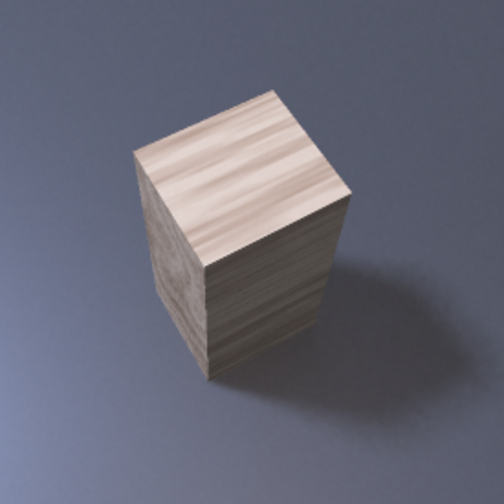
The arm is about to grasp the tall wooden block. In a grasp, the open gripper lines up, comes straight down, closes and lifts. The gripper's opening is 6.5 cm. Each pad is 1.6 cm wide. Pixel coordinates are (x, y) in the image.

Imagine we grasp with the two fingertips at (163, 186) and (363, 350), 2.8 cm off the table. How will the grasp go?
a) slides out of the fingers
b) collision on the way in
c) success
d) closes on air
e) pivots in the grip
c
